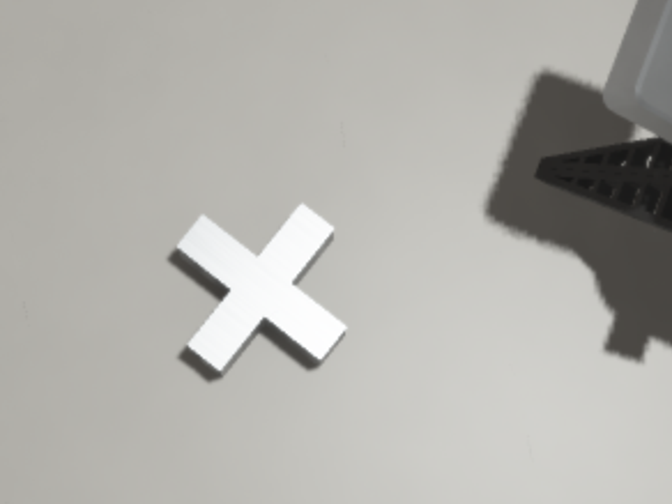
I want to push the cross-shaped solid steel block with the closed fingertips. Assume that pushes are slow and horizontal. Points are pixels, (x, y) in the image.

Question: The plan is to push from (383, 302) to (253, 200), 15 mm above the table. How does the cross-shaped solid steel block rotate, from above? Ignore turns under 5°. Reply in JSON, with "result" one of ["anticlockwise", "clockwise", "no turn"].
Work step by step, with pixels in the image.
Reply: In the image, it goes mostly left.
The center of mass is at (261, 291).
The push's line passes above the center of mass.
Pushing left, above the center of mass, turns it counterclockwise.
Answer: {"result": "anticlockwise"}
